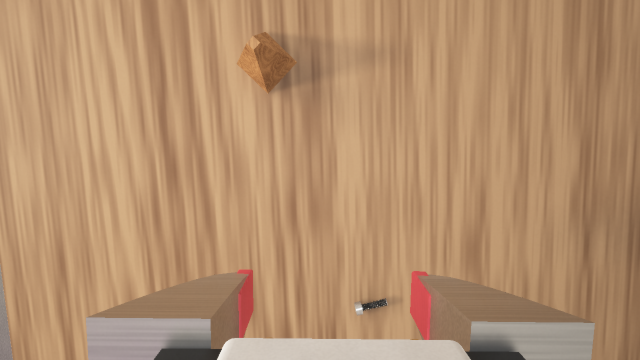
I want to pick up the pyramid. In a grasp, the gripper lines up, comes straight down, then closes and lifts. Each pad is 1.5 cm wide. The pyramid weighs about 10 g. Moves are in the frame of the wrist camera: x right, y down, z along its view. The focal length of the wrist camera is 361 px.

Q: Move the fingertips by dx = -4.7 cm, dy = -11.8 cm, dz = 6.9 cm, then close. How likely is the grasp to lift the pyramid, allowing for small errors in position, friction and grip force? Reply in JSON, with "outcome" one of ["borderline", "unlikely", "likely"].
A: {"outcome": "likely"}

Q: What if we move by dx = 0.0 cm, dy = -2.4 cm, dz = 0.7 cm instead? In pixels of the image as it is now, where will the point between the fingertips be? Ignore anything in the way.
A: (331, 228)

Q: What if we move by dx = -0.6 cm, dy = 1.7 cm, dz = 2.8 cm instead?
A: (318, 308)

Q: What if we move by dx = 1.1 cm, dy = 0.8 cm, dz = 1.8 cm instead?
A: (355, 296)

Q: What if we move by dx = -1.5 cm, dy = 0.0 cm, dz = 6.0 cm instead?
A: (302, 258)

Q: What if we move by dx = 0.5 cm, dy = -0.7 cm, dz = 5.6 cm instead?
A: (338, 248)

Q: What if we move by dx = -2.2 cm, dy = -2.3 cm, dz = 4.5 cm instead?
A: (288, 222)

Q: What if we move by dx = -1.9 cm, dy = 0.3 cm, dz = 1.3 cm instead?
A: (286, 288)
